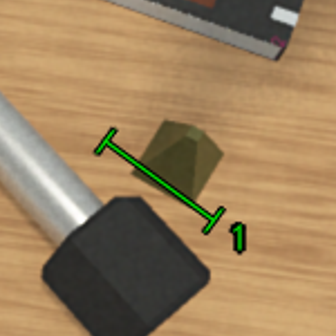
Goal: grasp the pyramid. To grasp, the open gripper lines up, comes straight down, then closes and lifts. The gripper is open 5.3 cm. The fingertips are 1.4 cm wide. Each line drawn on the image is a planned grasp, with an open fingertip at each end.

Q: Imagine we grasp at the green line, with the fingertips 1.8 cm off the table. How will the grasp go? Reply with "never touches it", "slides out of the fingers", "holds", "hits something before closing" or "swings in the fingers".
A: never touches it
